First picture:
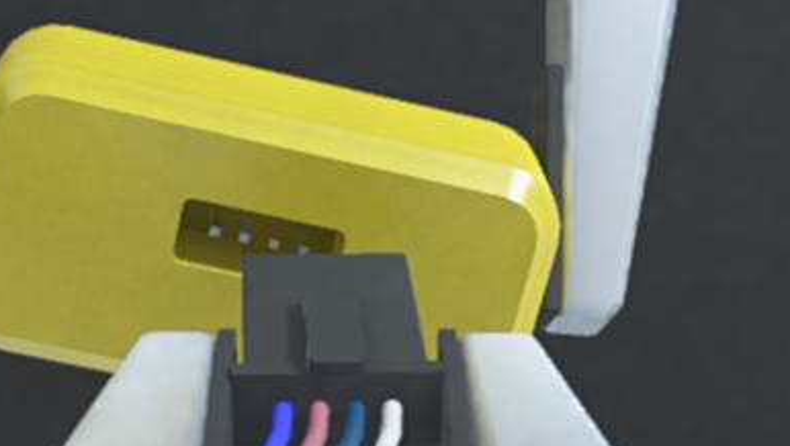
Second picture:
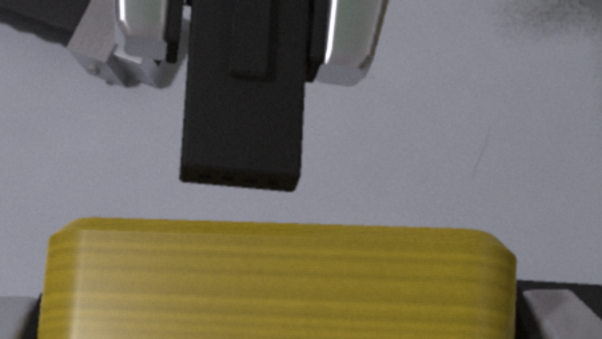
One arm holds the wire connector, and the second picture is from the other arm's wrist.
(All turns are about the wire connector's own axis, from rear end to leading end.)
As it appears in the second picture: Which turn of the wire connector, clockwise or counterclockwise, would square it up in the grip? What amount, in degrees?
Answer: 0°

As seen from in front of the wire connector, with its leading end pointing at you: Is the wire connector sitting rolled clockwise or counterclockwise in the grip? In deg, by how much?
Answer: 0°

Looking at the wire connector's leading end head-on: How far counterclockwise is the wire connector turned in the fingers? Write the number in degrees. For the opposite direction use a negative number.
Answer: 0
